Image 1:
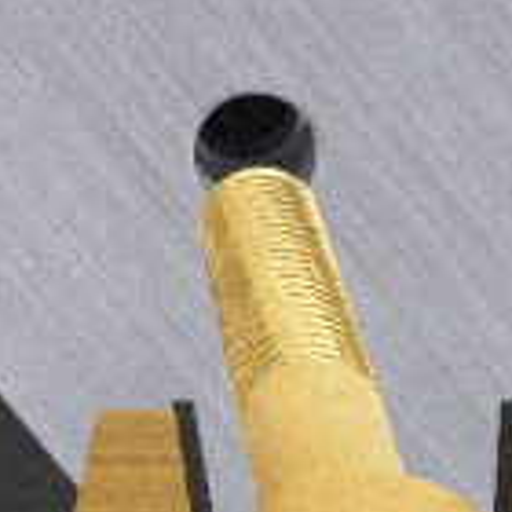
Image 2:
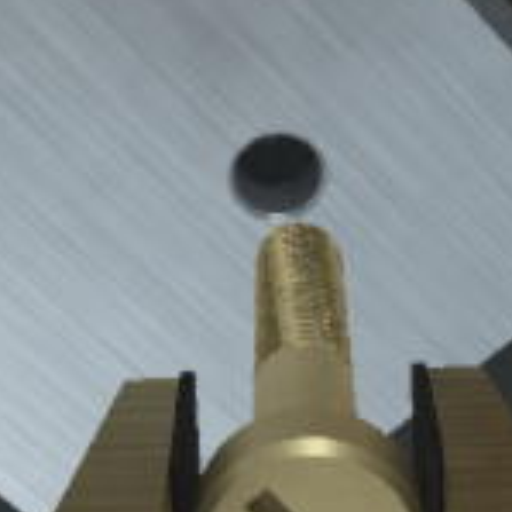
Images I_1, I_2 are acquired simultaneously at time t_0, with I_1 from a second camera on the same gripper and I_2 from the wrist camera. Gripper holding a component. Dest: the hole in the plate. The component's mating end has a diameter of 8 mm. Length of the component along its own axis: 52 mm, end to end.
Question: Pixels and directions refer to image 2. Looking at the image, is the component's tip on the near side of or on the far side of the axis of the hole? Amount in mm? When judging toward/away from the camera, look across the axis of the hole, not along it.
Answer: 0.5 mm to the near side
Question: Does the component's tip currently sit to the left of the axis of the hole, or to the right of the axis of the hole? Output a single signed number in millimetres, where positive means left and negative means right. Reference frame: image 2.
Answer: -0.8
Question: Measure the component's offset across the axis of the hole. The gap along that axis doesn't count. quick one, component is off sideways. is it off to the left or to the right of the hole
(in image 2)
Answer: to the right
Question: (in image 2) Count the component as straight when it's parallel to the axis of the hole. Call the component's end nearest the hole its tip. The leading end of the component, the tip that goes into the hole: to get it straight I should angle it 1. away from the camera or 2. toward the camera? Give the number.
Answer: 2
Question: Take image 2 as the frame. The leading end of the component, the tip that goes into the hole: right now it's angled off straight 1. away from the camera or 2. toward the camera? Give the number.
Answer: 1
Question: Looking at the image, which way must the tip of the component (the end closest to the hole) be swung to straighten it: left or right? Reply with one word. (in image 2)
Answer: left
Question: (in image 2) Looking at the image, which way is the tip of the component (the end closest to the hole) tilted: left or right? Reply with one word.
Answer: right
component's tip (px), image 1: (258, 221)
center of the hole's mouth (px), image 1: (255, 155)
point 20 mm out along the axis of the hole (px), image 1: (273, 221)
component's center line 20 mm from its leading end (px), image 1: (295, 358)
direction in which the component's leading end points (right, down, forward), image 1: [0.00, -0.27, 0.96]
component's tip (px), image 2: (298, 260)
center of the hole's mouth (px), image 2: (278, 177)
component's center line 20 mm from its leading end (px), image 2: (302, 348)
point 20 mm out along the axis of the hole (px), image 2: (291, 278)
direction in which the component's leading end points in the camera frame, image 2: [-0.02, -0.32, 0.95]
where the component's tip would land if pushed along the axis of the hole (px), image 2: (286, 172)
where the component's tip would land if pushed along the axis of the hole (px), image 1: (244, 162)
